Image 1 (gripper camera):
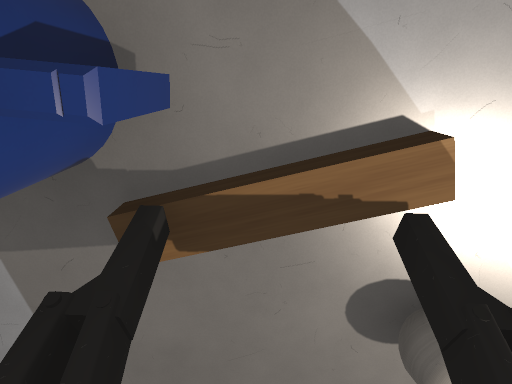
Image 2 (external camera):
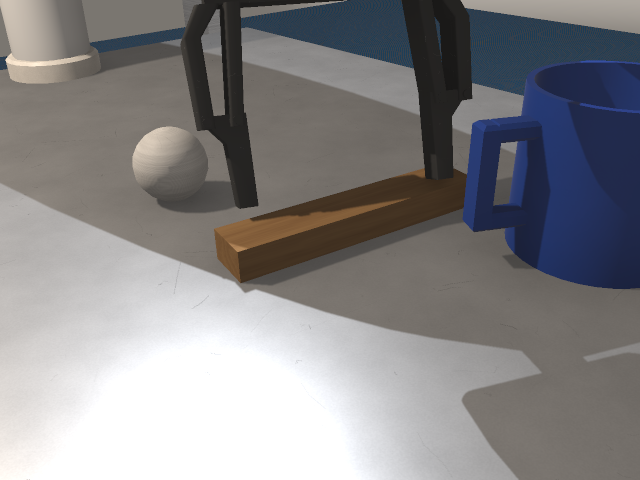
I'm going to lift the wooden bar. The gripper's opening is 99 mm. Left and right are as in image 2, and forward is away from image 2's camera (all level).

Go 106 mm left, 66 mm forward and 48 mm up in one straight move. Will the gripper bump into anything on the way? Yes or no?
No
